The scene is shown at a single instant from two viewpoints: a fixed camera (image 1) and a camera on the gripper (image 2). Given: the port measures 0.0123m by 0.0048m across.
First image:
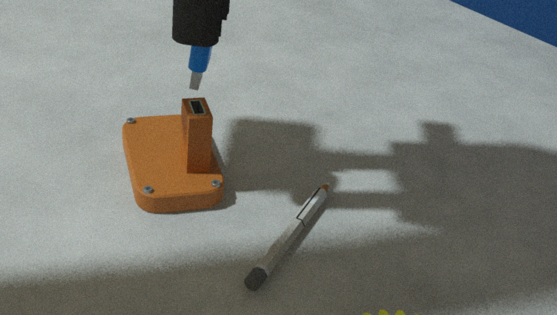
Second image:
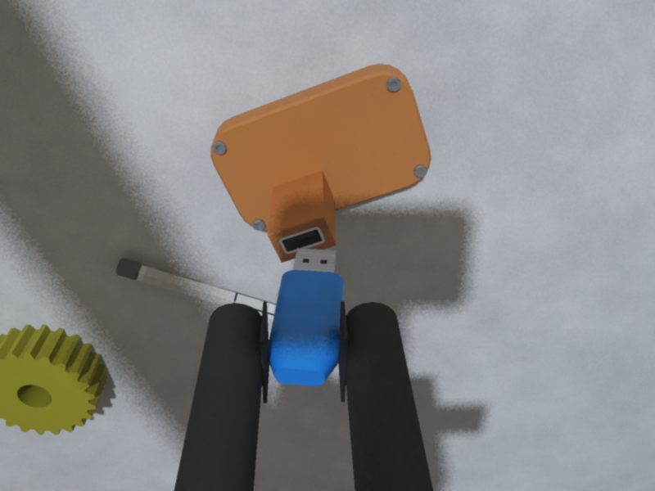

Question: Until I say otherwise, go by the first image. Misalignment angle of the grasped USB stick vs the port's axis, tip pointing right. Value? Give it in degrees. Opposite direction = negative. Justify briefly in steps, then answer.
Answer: Tip at (195, 83)
20 mm back along its center line: (201, 49)
If it were straight, that would be at (197, 46)
The difference has a component of 4.1 px right
At about 2.11 px/mm, that's 4.1 / 2.11 = 1.9 mm
Its tail end leans asin(1.9 / 20) = 5° that way, so its tip points left
Answer: -5

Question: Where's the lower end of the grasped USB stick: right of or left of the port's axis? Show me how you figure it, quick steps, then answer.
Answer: Tip at (195, 83), port at (197, 107)
Gap along the axis ≈ 10.9 mm
Pushed straight in, it lands at (194, 102)
Its miss has a component of 2.8 px left
Scale that way ≈ 2.02 px/mm
Offset = 2.8 / 2.02 = 1.4 mm
Answer: Left

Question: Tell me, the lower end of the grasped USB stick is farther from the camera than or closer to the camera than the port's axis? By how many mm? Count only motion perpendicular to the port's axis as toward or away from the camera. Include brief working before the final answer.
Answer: The first image: tip at (195, 83), port at (197, 107)
The second image: tip at (316, 254), port at (302, 240)
Let g be the gap along the axis, d the offset away from the first image's camera, and s the offset to the right in the first image
s ≈ -1.4 mm
In the first image it looks 11.9 mm out along the axis: 0.86 g + 0.51 d = 11.9
In the second image it looks 4.5 mm across the axis (right is positive): 0.98 d + 0.18 s = 4.5
Solving: g = 11.0 mm, d = 4.8 mm
Answer: 4.8 mm farther

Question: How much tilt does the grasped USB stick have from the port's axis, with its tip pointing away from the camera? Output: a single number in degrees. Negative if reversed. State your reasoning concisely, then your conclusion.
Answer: Tip at (195, 83)
20 mm back along its center line: (201, 49)
If it were straight, that would be at (197, 46)
The difference has a component of 2.0 px closer to the camera
At about 0.93 px/mm, that's 2.0 / 0.93 = 2.2 mm
Its tail end leans asin(2.2 / 20) = 6° that way, so its tip points farther from the camera
Answer: 6

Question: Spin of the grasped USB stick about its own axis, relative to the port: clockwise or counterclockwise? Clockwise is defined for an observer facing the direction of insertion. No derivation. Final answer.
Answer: Clockwise

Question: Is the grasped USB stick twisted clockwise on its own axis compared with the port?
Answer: Yes

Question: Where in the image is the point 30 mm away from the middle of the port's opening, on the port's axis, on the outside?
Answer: (200, 52)

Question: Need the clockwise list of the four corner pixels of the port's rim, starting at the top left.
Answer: (190, 101), (199, 100), (204, 113), (194, 114)

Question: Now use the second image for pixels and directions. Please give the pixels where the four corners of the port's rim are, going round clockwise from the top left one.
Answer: (281, 240), (317, 228), (322, 240), (287, 252)

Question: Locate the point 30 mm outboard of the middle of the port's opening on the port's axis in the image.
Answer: (300, 299)

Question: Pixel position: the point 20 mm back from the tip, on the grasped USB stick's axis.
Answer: (310, 301)

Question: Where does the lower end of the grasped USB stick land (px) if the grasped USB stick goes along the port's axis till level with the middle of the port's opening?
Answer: (316, 235)

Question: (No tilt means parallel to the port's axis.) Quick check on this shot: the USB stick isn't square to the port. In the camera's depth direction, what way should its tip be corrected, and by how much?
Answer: Away from the camera, 7°

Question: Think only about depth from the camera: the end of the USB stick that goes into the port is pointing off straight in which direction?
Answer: Toward the camera
